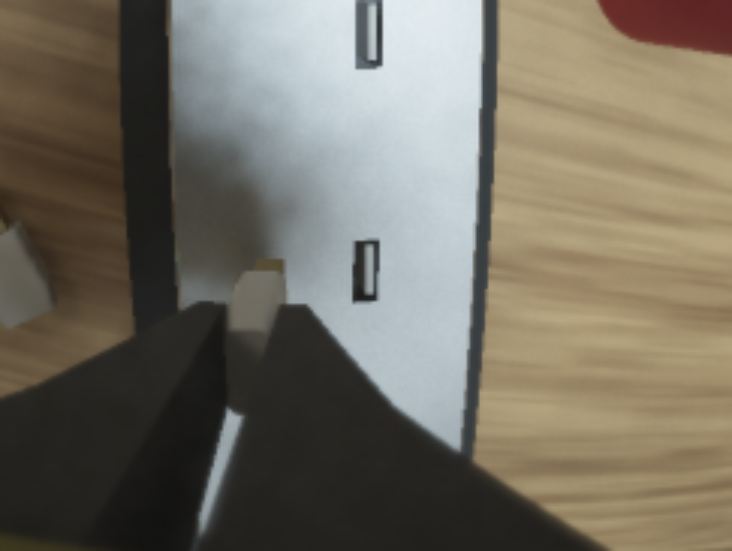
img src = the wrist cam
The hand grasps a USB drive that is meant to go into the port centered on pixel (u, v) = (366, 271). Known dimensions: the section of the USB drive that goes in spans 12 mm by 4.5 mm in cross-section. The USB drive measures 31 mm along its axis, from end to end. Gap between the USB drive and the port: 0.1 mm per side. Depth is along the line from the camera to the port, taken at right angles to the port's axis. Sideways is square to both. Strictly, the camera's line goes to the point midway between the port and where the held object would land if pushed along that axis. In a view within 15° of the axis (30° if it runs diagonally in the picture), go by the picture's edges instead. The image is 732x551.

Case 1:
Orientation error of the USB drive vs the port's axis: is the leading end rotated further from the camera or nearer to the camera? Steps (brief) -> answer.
Leading end at (271, 291)
30 mm back along its center line: (249, 370)
If it were straight, that would be at (305, 381)
The difference has a component of 31.3 px nearer to the camera
At about 6.59 px/mm, that's 31.3 / 6.59 = 4.7 mm
Its rear end leans asin(4.7 / 30) = 9° that way, so its leading end points further from the camera
Answer: further
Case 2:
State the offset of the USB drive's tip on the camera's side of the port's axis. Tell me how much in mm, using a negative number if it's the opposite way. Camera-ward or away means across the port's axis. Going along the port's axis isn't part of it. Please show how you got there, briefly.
Leading end at (271, 291), port at (366, 271)
Gap along the axis ≈ 7.2 mm
Pushed straight in, it lands at (265, 275)
Its miss has a component of 42.3 px nearer to the camera
Scale that way ≈ 5.09 px/mm
Offset = 42.3 / 5.09 = 8.3 mm
Answer: 8.3
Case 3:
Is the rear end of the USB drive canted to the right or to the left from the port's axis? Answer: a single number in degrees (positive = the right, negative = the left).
-11
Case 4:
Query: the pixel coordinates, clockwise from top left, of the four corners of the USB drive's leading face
(257, 257), (284, 258), (286, 325), (259, 324)
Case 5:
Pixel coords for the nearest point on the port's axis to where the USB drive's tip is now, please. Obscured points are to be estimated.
(376, 287)
